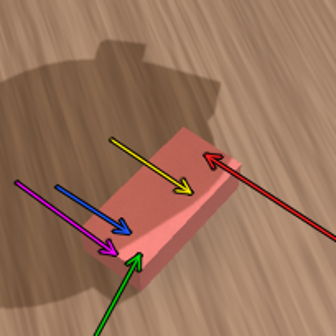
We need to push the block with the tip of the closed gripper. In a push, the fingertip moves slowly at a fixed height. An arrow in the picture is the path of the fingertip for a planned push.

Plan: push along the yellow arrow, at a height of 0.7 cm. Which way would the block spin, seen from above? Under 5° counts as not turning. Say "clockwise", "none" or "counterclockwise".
clockwise
